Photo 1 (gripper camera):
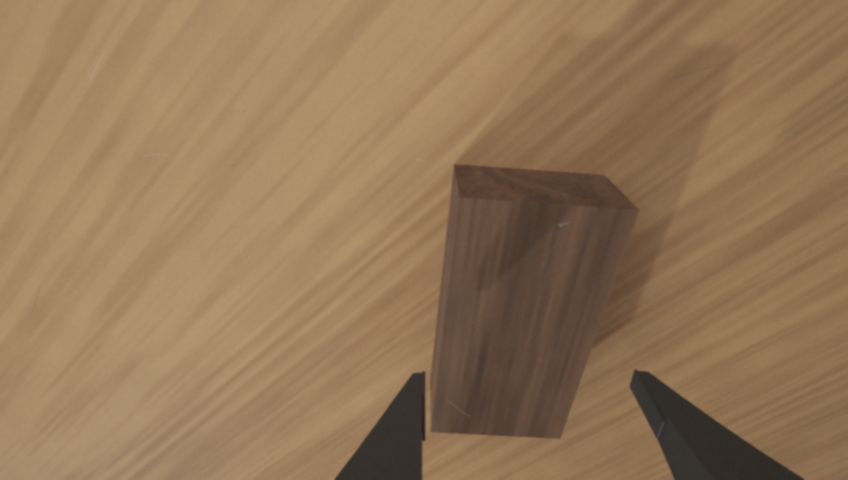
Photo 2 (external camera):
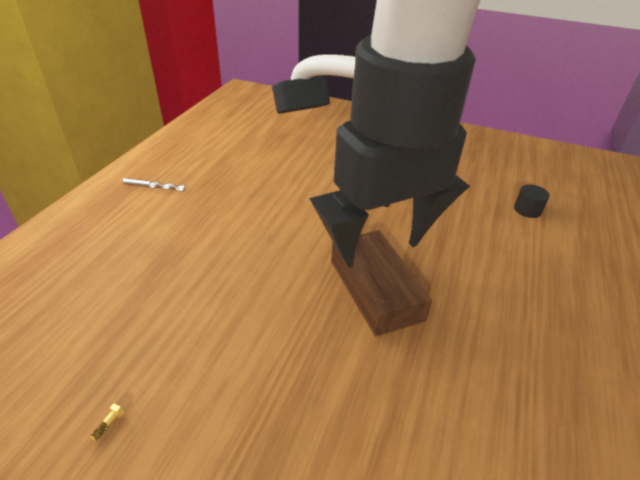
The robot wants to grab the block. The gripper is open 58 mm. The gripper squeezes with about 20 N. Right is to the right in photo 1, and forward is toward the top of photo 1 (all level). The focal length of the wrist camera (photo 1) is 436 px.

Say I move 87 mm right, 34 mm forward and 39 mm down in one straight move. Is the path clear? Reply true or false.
false
